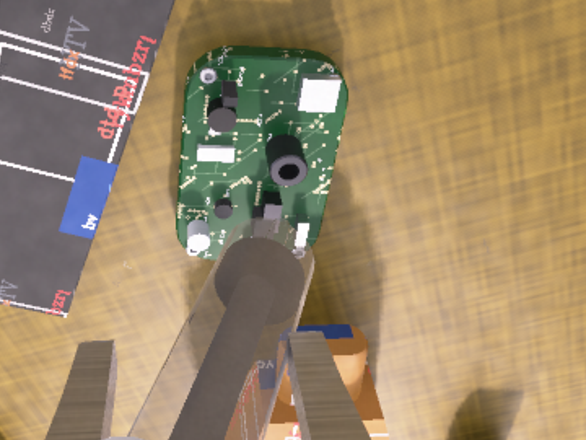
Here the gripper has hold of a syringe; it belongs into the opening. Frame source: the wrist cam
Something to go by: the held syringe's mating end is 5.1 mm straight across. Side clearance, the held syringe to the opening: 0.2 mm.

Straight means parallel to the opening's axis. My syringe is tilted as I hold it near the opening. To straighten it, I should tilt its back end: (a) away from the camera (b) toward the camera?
a
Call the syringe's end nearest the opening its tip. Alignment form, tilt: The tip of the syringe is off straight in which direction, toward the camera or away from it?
The tip is off straight by 10.6° away from the camera.
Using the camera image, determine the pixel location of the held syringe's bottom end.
(281, 225)
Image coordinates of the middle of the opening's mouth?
(289, 171)
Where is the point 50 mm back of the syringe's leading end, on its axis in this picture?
(216, 389)
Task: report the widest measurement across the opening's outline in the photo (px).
21 px
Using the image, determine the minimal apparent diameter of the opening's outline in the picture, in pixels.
17 px
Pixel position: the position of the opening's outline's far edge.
(290, 180)
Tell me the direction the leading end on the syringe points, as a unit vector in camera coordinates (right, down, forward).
[0.33, -0.41, 0.85]
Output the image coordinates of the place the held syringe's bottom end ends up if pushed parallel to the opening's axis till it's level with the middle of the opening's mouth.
(271, 178)
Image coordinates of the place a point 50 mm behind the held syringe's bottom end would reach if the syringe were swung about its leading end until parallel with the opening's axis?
(322, 421)
